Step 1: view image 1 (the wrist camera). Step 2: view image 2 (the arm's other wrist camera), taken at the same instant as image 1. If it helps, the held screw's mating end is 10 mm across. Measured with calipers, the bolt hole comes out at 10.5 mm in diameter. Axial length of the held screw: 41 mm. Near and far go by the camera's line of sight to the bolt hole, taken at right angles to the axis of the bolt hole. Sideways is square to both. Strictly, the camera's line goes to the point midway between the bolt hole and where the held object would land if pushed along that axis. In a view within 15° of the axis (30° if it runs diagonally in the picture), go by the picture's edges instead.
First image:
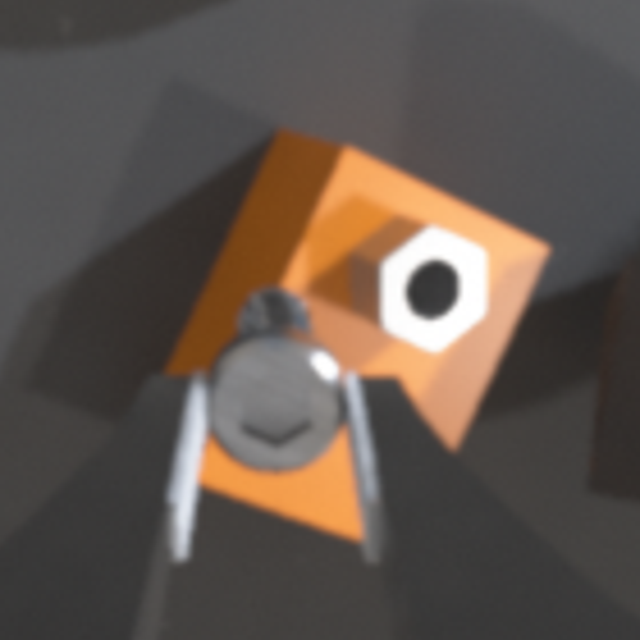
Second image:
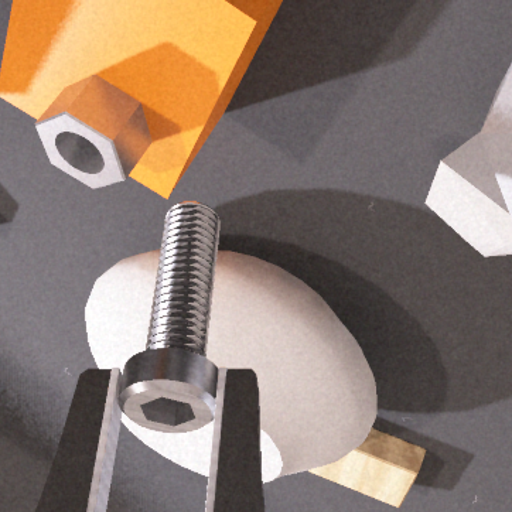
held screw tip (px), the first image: (274, 321)
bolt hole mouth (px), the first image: (433, 289)
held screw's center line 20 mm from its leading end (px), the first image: (274, 360)
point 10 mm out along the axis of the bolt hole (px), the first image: (464, 304)
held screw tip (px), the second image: (193, 218)
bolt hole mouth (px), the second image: (79, 153)
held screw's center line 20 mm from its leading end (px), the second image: (181, 306)
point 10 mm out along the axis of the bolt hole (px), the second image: (52, 188)
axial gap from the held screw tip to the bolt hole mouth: 8.5 mm
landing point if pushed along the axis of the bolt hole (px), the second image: (212, 187)
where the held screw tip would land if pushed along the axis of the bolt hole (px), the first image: (254, 307)

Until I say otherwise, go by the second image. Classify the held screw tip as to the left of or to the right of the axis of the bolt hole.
right

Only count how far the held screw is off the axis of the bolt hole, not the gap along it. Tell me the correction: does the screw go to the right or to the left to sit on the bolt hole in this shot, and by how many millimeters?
To the left, 23.5 millimeters

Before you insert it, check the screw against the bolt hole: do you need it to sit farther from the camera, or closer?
Farther

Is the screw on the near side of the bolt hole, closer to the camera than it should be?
Yes

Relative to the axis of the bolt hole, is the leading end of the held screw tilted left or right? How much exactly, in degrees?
17° left

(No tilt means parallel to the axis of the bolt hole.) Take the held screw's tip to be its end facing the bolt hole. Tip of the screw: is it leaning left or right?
Left.

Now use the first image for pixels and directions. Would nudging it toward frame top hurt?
No
